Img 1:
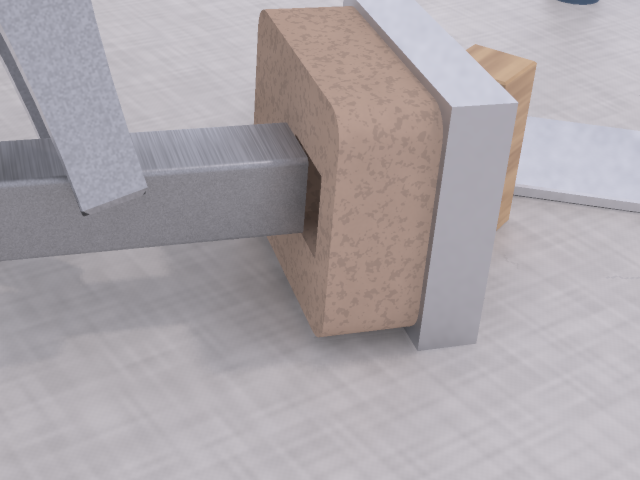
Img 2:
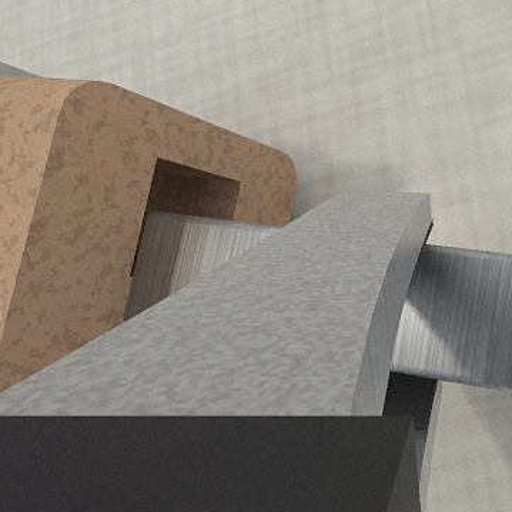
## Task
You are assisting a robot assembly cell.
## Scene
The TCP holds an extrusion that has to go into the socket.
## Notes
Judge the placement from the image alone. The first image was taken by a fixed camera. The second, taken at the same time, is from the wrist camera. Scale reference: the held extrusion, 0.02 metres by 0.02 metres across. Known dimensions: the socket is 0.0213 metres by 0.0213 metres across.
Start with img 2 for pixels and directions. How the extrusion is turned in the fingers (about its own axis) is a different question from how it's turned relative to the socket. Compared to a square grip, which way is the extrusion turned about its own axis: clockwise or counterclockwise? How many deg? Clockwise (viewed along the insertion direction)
30.1° clockwise

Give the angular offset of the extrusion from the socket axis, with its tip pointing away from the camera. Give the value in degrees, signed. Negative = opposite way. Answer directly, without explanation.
0.0

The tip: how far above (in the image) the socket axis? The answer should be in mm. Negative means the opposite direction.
-9

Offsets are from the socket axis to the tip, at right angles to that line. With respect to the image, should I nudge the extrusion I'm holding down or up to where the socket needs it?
up

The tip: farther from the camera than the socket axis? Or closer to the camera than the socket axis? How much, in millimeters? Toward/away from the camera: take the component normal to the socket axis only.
0 mm

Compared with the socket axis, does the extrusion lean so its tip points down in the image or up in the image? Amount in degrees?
0.0°
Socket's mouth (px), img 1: [305, 195]
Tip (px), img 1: [294, 177]
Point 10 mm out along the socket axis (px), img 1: [262, 199]
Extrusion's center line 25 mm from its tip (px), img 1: [189, 185]
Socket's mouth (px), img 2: [190, 224]
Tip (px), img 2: [180, 270]
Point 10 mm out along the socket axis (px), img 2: [234, 229]
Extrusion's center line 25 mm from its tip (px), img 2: [294, 287]
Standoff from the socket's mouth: 0 mm
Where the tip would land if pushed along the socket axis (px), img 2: [180, 270]
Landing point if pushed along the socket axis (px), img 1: [294, 177]
